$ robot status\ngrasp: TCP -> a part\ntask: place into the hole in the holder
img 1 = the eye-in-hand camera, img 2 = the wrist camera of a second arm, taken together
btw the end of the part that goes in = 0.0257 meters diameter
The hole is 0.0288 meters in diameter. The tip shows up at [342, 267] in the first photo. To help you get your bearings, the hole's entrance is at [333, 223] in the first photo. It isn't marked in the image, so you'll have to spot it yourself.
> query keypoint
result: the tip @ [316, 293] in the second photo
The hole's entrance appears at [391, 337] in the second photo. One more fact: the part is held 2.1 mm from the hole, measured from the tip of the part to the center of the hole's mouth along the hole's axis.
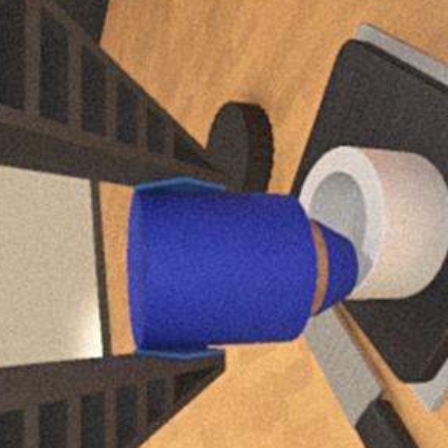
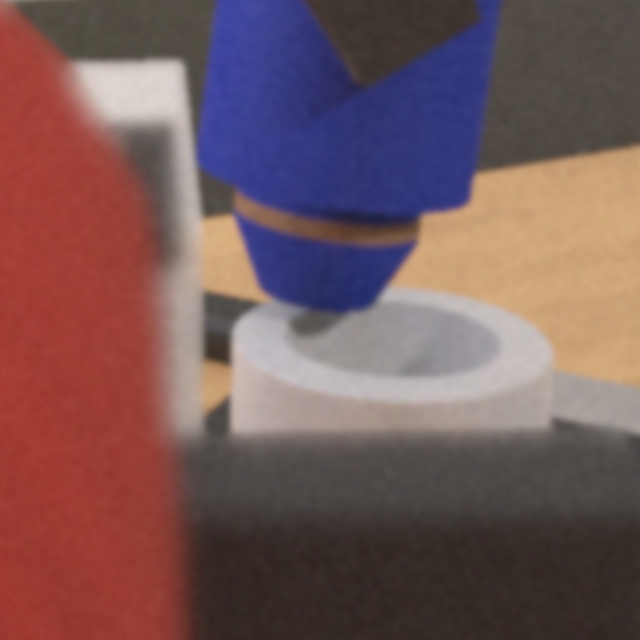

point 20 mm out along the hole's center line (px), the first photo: [269, 221]
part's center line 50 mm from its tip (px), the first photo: [155, 270]
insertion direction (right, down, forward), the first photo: [0.94, 0.00, 0.35]
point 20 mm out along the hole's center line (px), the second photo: [396, 190]
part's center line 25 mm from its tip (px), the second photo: [341, 117]
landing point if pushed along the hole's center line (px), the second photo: [315, 308]
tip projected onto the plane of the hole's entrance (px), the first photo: [349, 267]
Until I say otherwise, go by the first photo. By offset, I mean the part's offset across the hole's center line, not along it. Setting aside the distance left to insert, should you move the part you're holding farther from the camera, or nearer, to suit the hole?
Farther
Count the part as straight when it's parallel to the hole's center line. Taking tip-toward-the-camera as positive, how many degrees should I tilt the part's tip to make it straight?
-7 degrees
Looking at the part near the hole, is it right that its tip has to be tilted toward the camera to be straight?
No
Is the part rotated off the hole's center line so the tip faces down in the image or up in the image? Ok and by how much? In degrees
up, 1°
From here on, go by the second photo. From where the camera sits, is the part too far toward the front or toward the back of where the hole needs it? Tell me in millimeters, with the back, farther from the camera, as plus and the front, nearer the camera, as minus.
+10 mm
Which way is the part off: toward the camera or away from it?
Away from the camera, 10 mm.
